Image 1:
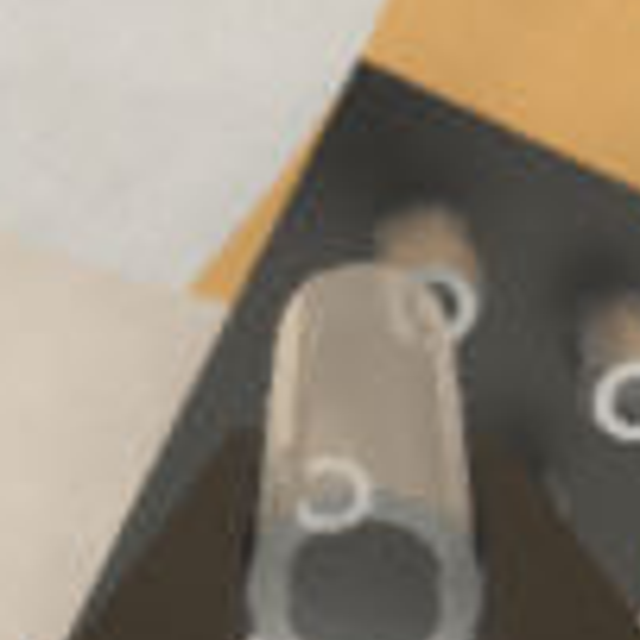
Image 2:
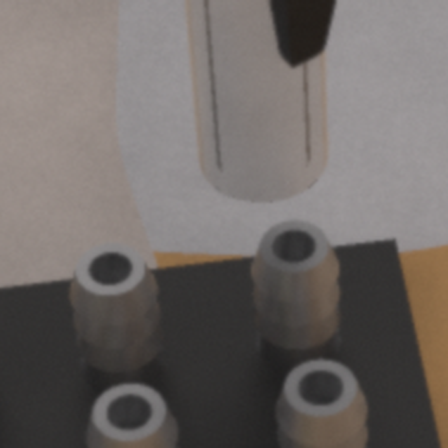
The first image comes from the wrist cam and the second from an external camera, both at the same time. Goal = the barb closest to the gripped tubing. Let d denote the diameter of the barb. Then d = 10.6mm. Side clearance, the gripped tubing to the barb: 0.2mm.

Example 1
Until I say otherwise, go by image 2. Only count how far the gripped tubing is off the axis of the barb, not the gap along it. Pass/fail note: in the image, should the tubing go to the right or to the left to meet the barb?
To the right
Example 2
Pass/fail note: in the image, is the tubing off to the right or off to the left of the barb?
Off to the left
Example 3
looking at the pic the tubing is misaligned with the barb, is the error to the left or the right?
to the left
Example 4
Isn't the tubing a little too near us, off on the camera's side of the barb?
No
